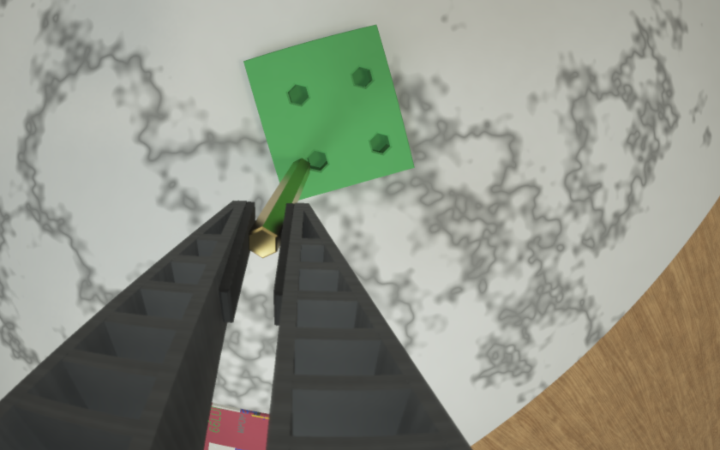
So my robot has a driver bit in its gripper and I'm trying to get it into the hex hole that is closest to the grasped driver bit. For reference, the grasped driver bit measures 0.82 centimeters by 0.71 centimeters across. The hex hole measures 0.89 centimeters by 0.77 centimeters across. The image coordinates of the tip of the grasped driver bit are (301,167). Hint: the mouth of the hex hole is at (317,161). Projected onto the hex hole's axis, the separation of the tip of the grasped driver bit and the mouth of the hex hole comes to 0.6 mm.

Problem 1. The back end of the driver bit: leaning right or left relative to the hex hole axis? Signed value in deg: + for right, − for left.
-5.2
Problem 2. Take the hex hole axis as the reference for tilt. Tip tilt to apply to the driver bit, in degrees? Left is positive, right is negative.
+5.2°
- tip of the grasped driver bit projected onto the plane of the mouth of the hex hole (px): (301,167)
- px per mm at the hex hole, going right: 2.4
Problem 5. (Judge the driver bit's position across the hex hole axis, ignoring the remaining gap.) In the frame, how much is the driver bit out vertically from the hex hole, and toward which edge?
2 mm, toward the bottom edge
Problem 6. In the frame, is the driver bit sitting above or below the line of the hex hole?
Below
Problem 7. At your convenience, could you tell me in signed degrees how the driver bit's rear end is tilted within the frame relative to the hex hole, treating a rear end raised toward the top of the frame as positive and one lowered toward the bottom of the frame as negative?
-4.5°
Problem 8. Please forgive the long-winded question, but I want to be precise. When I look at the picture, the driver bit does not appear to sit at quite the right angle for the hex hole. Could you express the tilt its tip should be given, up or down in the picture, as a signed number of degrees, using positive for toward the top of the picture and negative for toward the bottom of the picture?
-4.5°
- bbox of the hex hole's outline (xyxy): [307, 151, 327, 170]
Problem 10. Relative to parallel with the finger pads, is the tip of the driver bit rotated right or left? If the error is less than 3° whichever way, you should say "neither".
right
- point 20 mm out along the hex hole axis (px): (317,168)
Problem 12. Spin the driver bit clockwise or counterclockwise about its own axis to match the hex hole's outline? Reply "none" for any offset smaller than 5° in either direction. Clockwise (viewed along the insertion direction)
counterclockwise
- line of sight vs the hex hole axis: 7.5°
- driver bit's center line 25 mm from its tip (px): (293,183)
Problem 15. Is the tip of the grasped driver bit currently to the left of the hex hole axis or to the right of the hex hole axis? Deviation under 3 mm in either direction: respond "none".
left
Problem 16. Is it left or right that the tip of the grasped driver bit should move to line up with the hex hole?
right
